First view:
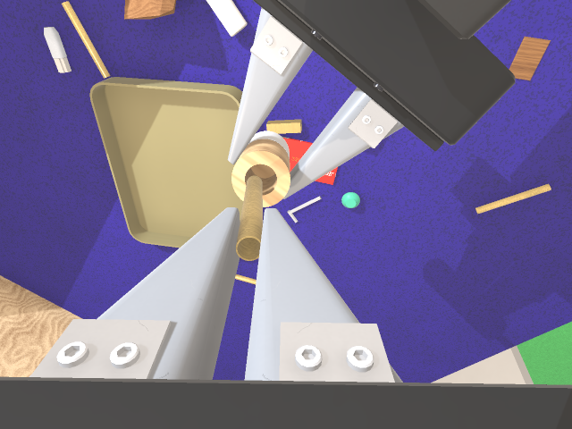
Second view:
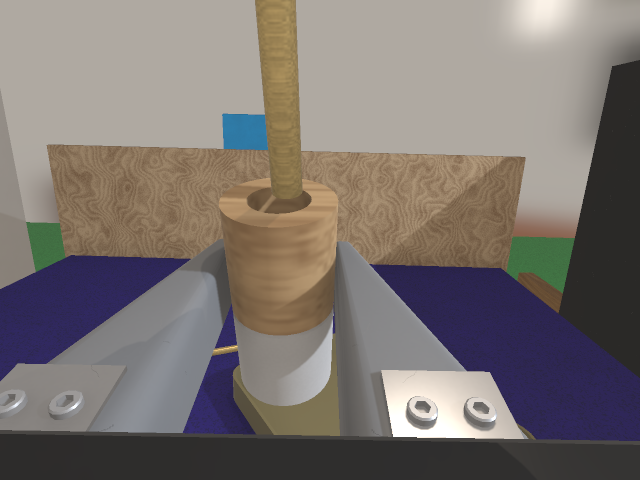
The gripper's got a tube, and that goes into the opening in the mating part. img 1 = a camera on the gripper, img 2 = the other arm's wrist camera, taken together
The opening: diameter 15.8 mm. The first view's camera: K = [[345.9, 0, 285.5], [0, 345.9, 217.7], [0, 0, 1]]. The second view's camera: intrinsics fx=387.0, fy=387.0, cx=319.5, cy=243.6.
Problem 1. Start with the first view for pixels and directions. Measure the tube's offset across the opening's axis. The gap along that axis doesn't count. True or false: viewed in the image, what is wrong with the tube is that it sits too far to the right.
False
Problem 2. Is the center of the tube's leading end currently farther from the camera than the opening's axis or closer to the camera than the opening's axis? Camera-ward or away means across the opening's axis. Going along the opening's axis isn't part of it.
farther
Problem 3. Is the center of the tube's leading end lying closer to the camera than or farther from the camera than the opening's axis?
farther
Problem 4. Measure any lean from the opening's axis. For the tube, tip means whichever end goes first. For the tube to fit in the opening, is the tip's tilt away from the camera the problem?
Yes
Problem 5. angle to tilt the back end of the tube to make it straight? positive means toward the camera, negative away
-4°
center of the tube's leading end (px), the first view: (254, 183)
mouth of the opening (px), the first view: (260, 180)
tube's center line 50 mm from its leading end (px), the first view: (251, 217)
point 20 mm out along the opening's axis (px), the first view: (257, 193)
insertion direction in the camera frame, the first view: [0.00, -0.39, 0.92]
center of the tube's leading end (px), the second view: (287, 191)
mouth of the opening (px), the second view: (279, 199)
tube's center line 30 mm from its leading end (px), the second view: (279, 59)
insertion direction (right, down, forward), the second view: [-0.02, 0.86, 0.52]
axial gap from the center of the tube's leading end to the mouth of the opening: 0.8 mm
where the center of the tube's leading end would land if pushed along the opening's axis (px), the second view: (287, 194)
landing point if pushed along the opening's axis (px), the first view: (254, 182)
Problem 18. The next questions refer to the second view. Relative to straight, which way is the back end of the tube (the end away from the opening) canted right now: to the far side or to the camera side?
Camera side
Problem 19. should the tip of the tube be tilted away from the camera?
no
